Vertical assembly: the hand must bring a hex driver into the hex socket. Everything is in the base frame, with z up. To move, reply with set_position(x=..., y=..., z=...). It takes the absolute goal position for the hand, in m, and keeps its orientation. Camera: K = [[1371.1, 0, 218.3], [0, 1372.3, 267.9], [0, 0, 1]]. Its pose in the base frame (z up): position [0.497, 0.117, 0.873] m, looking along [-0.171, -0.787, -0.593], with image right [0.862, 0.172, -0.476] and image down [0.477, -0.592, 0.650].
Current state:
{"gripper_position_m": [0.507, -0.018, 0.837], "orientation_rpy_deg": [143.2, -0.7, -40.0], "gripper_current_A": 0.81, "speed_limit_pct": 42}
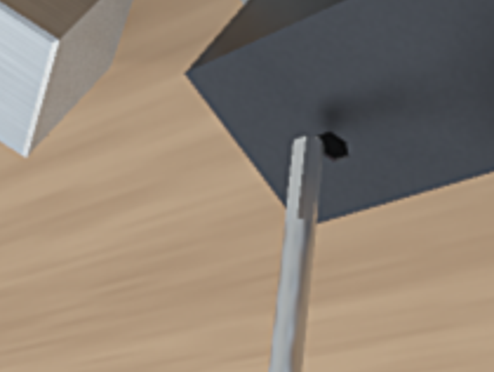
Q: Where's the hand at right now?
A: [0.507, -0.018, 0.837]
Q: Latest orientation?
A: [143.2, -0.7, -40.0]
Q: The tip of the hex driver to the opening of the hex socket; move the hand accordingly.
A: set_position(x=0.509, y=-0.020, z=0.834)
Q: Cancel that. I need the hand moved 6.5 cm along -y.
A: set_position(x=0.507, y=-0.083, z=0.837)
